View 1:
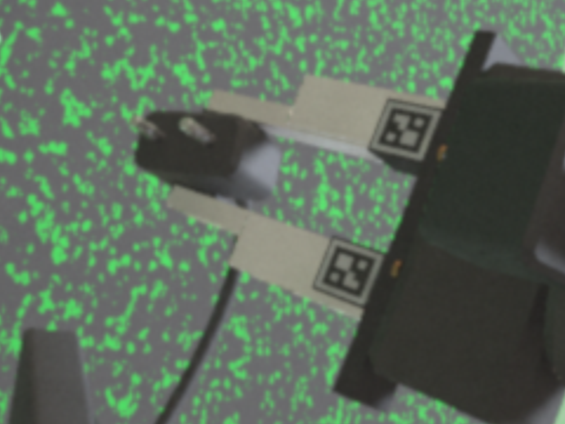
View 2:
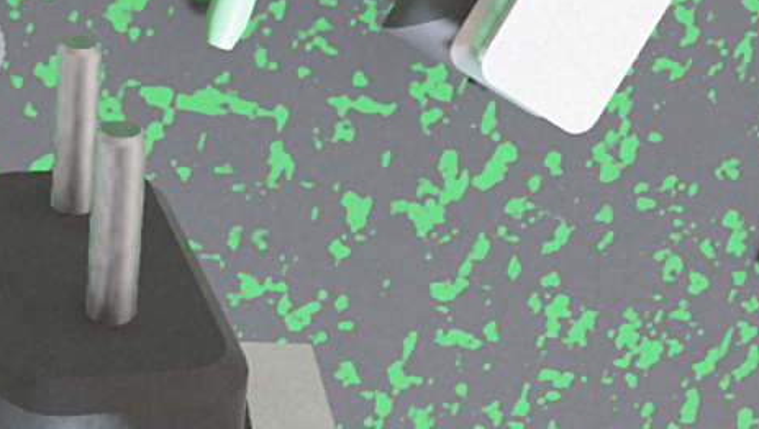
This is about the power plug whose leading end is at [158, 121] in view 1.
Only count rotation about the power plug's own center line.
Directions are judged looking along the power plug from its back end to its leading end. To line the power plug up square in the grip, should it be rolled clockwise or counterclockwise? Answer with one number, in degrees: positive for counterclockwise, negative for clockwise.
12

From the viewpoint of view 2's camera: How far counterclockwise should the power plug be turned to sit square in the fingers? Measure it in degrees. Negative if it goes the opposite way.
-12
